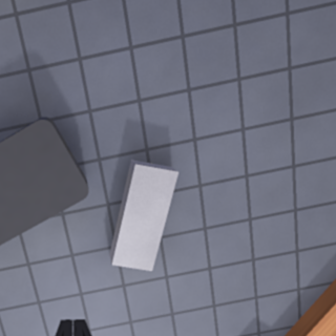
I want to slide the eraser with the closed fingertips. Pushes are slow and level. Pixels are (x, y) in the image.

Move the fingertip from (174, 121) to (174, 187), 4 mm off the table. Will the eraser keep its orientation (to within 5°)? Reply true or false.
false
